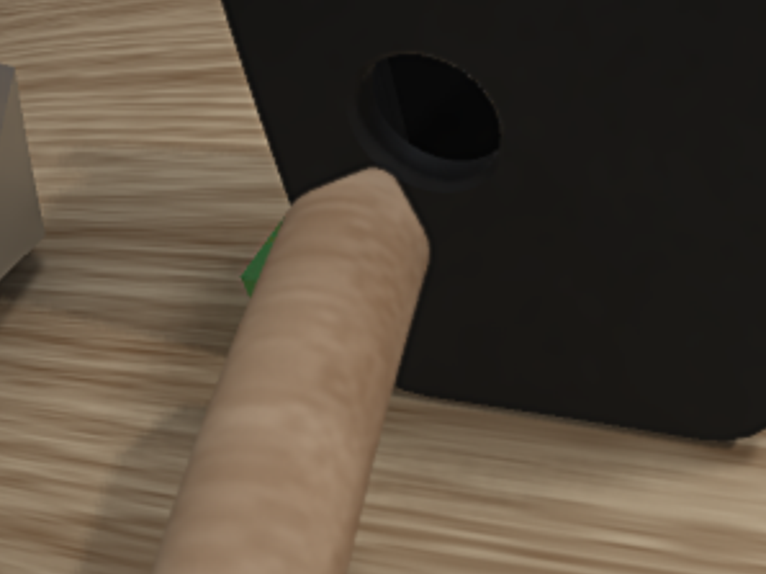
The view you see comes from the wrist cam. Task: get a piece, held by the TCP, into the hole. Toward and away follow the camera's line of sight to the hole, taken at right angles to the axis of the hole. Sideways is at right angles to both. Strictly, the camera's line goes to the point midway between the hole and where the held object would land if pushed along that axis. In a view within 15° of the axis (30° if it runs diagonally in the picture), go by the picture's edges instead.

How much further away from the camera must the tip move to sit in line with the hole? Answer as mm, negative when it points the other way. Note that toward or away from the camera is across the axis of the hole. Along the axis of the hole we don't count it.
+1
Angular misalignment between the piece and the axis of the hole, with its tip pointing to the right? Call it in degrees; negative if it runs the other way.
-9
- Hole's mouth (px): (423, 124)
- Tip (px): (376, 187)
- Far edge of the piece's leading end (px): (366, 202)
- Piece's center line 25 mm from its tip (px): (332, 307)
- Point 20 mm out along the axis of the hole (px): (368, 204)
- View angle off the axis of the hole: 44 degrees
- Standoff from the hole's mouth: 17 mm
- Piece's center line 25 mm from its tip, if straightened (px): (297, 305)
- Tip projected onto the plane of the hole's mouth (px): (424, 119)
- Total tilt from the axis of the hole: 12 degrees
